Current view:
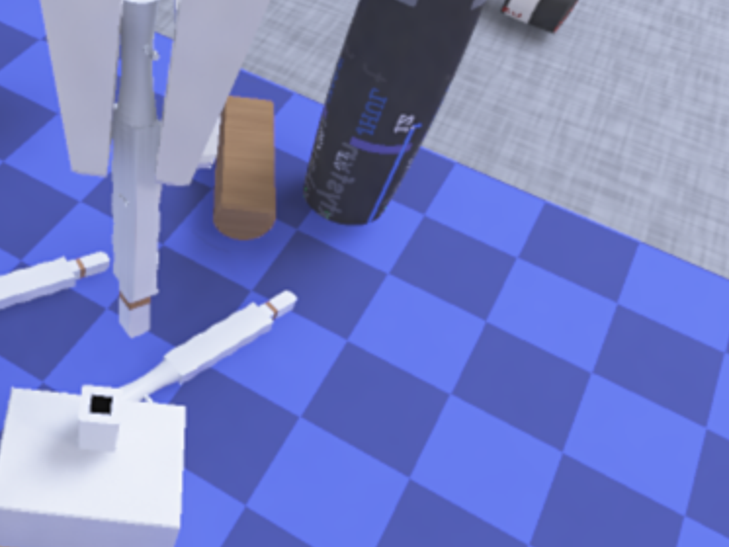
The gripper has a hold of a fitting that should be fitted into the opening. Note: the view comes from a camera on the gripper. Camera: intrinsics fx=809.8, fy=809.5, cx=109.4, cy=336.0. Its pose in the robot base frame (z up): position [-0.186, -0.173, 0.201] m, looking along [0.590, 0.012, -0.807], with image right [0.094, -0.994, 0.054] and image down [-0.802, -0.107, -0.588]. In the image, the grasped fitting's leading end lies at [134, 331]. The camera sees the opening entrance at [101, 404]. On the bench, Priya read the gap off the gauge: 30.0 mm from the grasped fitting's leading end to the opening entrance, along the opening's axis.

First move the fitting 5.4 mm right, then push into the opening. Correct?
No. That move goes the wrong way. Tilt the fitting's top 4.6 deg right and 7.0 deg closer to the camera, pivoting on its lower end. Turn it 31.4 deg clockwise, as seen from its top. Shift the fitting 5.4 mm left. Then guide it straight in.
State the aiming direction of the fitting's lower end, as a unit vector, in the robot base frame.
[-0.12, -0.08, -0.99]
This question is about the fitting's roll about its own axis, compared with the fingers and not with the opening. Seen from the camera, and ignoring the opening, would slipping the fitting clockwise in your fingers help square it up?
Yes
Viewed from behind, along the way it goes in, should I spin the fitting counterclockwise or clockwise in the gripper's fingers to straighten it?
clockwise
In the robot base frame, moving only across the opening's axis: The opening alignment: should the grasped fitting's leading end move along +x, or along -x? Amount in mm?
+x, 0.2 mm
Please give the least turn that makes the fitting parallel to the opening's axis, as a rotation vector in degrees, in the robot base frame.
[5, -7, 0]
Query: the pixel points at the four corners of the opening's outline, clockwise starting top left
[91, 394], [112, 396], [110, 415], [89, 412]
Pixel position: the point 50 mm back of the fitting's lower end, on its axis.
[136, 109]
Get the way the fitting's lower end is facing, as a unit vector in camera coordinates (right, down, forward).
[0.01, 0.69, 0.73]
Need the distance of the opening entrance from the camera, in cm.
18.8 cm
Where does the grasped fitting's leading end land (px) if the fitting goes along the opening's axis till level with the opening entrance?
[124, 408]
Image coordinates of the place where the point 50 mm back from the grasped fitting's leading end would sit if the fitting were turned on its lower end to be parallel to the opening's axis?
[159, 135]
